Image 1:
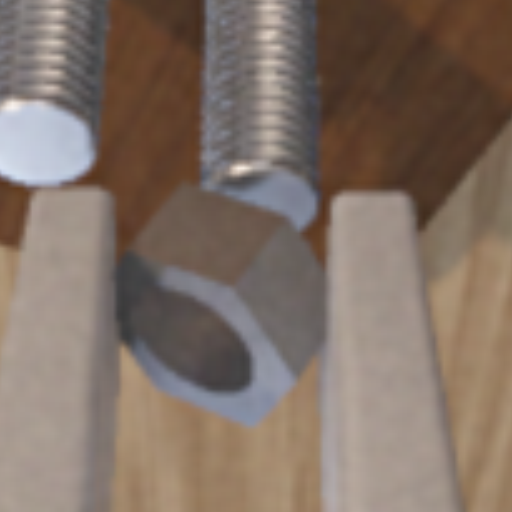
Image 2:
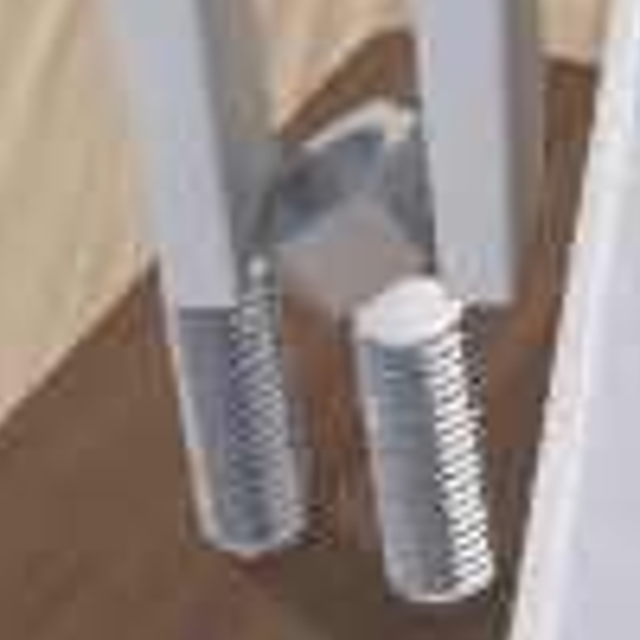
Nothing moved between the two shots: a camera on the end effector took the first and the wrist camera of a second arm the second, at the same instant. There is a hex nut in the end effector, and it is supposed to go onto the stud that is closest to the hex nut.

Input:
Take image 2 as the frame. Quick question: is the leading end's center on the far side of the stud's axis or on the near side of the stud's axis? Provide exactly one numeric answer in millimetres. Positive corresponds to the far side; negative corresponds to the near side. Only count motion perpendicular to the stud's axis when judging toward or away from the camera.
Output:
0.2

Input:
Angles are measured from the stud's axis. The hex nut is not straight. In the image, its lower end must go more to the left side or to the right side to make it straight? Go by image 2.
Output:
left

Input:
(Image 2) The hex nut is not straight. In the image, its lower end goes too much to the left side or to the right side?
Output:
right

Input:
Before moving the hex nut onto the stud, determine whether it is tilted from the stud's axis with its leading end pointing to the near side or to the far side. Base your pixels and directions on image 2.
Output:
near side

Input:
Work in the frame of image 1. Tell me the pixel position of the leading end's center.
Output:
[248, 269]

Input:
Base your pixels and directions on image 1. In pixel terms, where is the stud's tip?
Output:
[260, 205]

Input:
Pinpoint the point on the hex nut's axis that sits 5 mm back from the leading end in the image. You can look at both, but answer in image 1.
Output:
[207, 322]

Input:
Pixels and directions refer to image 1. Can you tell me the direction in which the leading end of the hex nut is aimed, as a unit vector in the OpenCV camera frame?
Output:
[0.52, -0.70, 0.50]

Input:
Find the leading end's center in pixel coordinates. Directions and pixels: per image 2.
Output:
[388, 246]

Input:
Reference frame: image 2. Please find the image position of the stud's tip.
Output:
[408, 310]

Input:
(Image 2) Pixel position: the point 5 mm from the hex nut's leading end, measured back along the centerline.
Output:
[343, 191]

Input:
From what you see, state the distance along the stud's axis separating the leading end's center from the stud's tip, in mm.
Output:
5.3 mm

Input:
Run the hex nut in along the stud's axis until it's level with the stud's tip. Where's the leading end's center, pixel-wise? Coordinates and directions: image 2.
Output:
[396, 309]

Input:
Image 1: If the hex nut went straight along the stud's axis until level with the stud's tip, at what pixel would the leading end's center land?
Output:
[248, 204]

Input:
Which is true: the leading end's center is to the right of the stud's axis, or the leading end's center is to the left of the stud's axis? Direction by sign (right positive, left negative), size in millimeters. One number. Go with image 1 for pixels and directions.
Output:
-0.8
